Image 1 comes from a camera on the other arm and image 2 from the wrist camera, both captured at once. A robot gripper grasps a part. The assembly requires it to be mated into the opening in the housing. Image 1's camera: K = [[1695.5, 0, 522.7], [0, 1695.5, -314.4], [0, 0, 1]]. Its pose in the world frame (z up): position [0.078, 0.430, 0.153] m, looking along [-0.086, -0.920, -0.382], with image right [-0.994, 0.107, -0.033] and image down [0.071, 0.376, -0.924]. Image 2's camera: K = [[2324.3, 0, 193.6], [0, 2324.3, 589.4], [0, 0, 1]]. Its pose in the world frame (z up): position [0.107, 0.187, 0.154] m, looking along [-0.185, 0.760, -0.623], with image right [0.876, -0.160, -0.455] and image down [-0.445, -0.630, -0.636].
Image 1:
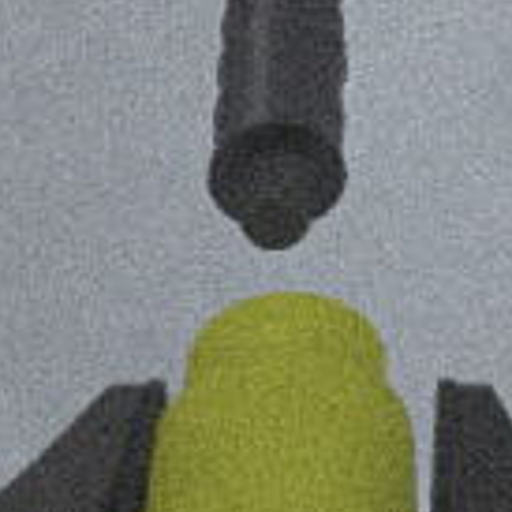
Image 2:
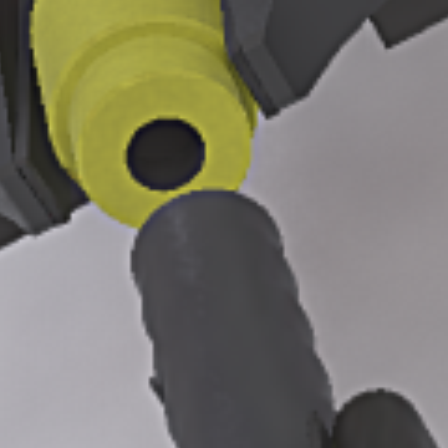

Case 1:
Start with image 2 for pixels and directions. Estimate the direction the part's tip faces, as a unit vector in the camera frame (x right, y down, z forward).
[-0.13, -0.60, 0.79]

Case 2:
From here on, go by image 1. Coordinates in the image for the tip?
[275, 227]

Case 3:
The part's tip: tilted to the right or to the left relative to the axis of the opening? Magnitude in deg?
0°

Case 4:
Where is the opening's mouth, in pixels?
[286, 362]

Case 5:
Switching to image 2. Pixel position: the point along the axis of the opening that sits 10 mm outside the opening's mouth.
[183, 217]

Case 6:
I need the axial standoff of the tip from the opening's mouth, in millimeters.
12.3 mm

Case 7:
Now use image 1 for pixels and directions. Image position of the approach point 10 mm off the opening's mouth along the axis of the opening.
[289, 255]

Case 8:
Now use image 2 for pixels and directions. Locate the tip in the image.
[196, 220]

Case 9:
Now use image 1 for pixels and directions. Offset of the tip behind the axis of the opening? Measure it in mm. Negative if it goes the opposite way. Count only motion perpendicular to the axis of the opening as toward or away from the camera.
-0.4

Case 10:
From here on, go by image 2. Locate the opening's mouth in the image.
[165, 154]

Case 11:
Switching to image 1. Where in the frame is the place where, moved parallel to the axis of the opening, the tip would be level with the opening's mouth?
[271, 357]

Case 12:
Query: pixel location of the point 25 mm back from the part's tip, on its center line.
[283, 24]

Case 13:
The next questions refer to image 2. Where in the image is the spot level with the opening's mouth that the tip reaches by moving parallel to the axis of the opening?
[173, 142]

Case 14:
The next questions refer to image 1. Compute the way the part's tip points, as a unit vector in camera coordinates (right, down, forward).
[0.10, 0.42, -0.90]

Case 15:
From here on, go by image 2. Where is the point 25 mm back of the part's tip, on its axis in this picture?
[250, 410]

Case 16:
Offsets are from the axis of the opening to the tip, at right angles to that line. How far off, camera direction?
0.8 mm too close to the camera.

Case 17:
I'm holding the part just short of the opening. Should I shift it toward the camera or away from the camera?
I should shift it away from the camera.

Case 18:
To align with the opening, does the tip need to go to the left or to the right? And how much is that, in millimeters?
left, 0.8 mm
